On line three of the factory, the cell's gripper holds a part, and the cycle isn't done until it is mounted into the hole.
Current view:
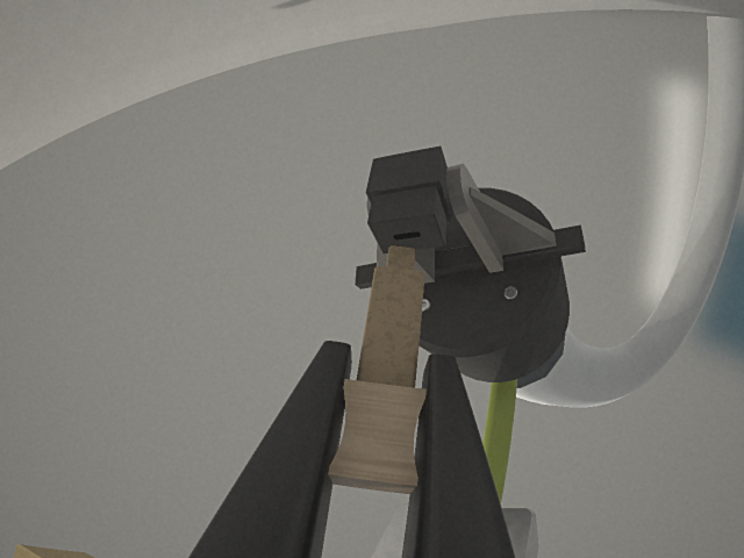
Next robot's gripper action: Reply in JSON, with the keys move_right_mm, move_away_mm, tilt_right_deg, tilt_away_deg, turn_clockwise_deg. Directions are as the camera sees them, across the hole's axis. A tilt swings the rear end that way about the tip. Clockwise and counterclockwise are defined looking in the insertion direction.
{"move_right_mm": 0.8, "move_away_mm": -2.1, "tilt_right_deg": 0, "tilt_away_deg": 0, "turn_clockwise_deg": -21}
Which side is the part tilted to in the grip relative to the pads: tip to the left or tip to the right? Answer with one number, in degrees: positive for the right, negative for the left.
0
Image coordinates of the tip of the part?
(402, 248)
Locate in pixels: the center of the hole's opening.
(406, 235)
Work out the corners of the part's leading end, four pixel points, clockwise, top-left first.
(389, 245), (416, 248), (415, 252), (388, 249)
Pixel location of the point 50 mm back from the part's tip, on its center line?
(377, 444)
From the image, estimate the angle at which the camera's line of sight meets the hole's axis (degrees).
48 degrees
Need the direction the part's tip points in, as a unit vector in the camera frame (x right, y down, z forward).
[0.13, -0.80, 0.58]
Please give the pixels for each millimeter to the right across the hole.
3.9
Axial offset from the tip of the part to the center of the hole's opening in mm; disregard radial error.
3 mm
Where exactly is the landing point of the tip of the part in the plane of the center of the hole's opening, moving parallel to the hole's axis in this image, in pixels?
(403, 240)
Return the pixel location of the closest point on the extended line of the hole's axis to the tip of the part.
(406, 244)
